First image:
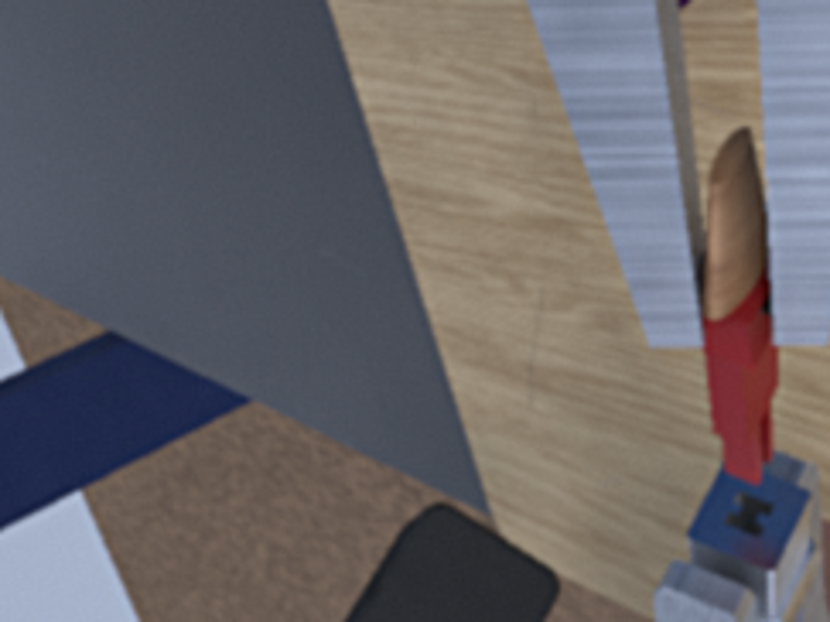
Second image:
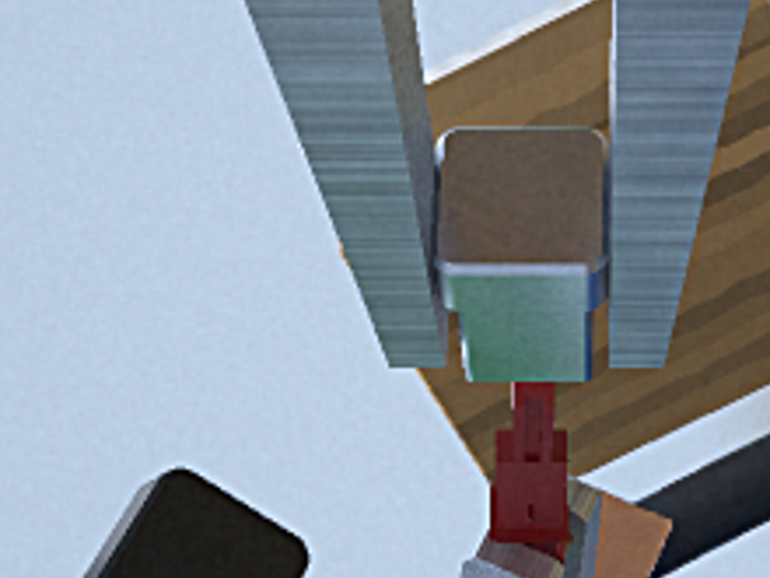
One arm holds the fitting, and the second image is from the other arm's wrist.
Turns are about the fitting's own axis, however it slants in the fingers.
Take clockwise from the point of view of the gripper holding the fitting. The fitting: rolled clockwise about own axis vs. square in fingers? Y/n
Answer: Yes
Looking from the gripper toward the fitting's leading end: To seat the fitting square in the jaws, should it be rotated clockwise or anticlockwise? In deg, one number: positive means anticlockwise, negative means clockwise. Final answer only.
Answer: 26
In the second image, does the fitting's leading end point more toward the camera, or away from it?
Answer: Toward
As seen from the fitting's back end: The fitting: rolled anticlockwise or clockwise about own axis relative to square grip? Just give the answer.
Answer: Clockwise
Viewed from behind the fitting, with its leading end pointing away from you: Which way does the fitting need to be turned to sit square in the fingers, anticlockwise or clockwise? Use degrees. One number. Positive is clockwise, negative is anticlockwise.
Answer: -26
